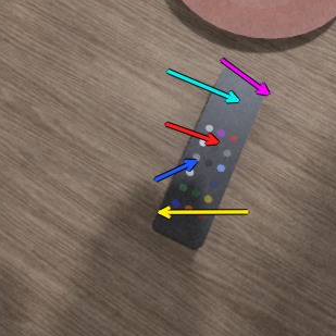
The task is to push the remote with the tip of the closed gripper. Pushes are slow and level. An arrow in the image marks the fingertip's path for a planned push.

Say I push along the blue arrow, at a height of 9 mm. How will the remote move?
It slides, and turns counterclockwise by about 15° (seen from above).
